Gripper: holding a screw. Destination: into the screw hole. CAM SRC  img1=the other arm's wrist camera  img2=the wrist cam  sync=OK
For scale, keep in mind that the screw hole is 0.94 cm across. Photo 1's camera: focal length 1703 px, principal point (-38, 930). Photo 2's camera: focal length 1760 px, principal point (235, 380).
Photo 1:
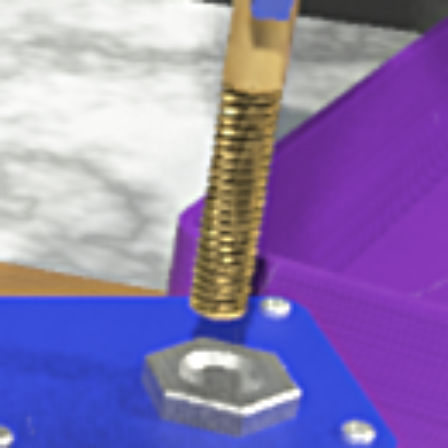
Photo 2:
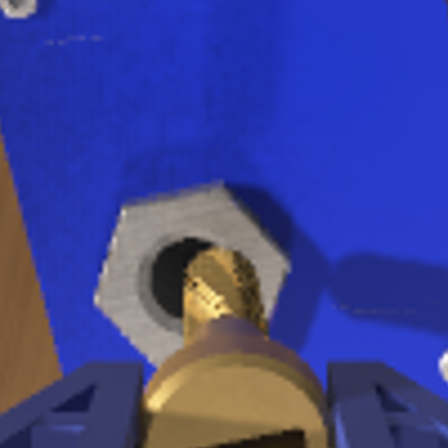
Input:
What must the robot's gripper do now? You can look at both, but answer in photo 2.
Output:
Move the screw 3.2 mm to the left and 1.9 mm toward the bottom of the picture. Then push it straight in.
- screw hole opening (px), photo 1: (222, 372)
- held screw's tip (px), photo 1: (217, 308)
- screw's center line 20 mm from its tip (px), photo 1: (241, 152)
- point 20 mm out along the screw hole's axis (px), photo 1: (250, 224)
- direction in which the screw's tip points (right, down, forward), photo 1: [-0.06, 0.74, 0.67]
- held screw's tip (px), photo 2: (220, 283)
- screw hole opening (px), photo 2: (191, 283)
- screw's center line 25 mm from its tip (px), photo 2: (226, 348)
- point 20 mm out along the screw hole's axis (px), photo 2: (187, 334)
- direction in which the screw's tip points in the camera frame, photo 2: [-0.03, -0.29, 0.96]
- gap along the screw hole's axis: 7.4 mm
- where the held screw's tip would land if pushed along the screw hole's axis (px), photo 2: (221, 266)
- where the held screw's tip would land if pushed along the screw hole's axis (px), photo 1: (207, 360)
